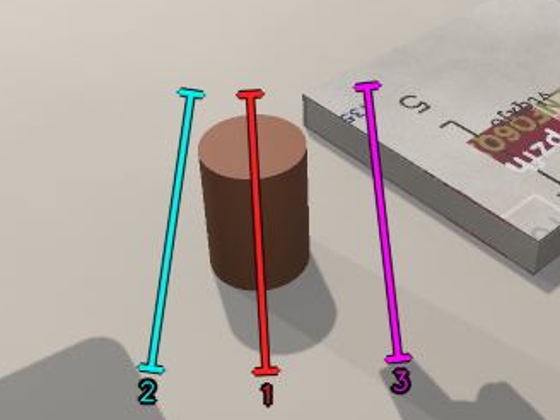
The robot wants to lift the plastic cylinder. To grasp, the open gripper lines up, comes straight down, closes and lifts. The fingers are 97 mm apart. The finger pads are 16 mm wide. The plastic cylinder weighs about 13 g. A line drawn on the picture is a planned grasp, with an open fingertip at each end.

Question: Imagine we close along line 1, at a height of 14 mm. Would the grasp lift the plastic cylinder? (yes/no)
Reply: yes
